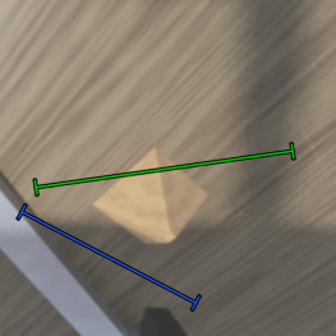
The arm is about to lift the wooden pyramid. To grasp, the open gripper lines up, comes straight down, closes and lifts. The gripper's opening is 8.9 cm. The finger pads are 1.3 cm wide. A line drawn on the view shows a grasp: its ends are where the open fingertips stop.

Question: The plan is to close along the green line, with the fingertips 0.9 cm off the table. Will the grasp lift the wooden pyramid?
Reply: No
